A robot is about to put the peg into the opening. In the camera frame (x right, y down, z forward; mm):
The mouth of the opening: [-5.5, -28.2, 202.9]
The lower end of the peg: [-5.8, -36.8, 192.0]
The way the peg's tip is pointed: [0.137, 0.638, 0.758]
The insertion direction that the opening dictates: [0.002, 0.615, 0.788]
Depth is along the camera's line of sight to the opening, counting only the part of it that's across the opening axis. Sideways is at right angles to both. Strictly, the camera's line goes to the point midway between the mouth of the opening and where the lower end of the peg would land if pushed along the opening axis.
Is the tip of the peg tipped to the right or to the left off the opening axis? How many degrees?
8° right
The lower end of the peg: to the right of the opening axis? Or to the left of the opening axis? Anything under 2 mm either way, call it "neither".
neither
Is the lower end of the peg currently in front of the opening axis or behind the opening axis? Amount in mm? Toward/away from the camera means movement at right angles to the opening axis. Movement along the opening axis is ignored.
0 mm
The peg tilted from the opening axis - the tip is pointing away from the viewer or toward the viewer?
Toward
